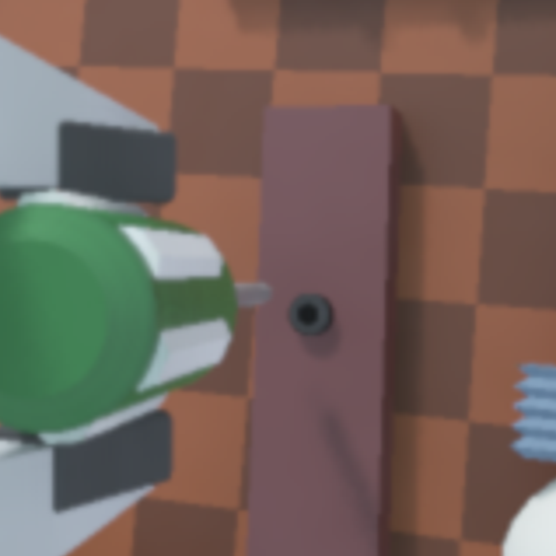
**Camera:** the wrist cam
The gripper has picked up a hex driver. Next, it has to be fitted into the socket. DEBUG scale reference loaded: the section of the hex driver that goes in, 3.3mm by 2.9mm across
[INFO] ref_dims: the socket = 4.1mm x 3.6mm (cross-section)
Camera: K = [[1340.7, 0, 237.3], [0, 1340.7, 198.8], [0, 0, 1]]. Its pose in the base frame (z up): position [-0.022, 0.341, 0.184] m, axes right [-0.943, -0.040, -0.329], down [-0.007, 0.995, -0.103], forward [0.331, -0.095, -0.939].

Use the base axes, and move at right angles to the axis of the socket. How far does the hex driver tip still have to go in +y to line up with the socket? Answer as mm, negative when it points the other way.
2.9

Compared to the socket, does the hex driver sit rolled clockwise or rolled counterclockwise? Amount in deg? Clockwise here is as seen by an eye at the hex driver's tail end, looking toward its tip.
Can't tell exactly from this view: somewhere between 32° clockwise and 10° counterclockwise. I'd look again from closer, or from another side.

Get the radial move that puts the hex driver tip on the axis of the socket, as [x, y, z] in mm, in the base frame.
[-4.1, 2.9, 0.0]

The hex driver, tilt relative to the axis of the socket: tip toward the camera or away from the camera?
Away

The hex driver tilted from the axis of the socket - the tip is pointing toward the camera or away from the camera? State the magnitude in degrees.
Away, 9°

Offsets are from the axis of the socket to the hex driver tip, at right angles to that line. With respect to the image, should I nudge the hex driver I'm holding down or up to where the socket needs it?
down

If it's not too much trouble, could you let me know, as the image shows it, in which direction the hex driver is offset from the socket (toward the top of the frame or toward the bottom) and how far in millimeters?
Toward the top of the frame, 2.7 mm

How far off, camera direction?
4.3 mm too far from the camera.

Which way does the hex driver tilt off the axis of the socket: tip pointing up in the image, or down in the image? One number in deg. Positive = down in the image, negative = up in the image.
-2

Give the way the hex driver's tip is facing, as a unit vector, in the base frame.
[0.16, -0.05, -0.99]

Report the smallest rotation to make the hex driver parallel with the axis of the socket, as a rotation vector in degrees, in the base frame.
[3, 9, 0]

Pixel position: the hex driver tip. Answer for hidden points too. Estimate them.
(262, 292)

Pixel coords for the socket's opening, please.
(307, 314)

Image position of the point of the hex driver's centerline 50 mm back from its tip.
(196, 300)

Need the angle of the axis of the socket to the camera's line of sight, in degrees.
16°

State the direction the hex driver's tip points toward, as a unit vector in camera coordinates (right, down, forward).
[0.18, 0.05, 0.98]

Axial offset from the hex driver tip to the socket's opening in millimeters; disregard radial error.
11.8 mm

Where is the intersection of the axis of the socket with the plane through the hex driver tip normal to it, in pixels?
(286, 312)

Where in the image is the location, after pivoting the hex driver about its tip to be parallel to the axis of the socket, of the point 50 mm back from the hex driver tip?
(133, 277)

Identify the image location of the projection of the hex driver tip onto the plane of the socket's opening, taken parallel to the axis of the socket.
(284, 295)
